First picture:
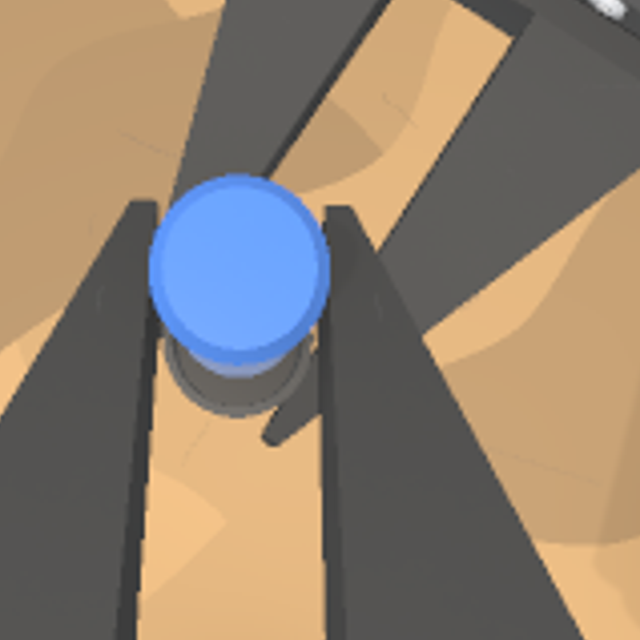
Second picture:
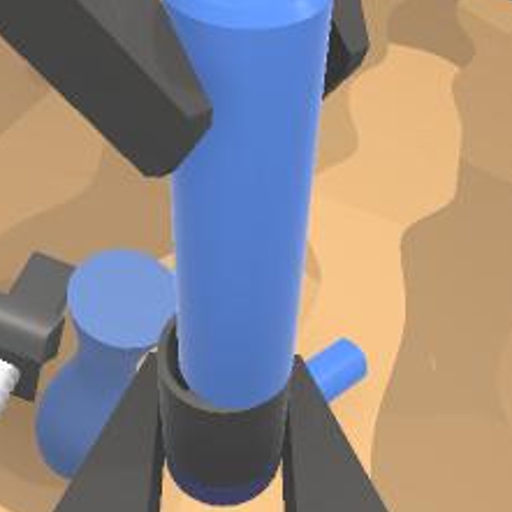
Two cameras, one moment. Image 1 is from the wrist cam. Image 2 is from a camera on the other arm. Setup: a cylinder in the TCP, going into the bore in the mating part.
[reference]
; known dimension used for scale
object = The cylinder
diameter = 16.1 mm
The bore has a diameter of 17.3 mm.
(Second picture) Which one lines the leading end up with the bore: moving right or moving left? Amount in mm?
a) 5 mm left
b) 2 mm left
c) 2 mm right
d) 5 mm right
b
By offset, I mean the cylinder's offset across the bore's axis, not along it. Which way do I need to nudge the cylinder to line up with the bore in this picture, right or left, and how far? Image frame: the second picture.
Left, 2 mm
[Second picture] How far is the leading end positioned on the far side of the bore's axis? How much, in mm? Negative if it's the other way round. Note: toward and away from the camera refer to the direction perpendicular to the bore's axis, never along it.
-2
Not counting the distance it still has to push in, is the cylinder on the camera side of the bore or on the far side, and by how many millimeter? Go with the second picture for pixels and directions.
On the camera side, 2 mm.
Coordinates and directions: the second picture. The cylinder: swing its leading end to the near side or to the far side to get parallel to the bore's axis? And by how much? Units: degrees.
0 degrees
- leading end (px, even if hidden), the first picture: (238, 310)
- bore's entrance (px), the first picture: (237, 335)
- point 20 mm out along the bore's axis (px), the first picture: (237, 327)
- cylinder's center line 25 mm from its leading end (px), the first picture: (238, 297)
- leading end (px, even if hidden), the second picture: (235, 360)
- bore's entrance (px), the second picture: (224, 350)
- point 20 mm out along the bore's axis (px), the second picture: (226, 258)
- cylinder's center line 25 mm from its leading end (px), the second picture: (239, 241)
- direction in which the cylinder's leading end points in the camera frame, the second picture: [-0.01, 0.79, 0.61]
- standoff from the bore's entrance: 1 mm
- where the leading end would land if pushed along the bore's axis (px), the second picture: (235, 365)
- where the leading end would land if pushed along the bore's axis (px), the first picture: (238, 311)
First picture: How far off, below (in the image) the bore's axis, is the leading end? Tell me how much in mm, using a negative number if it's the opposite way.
-3
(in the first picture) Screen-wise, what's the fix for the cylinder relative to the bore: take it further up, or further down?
Take it further down on the screen.
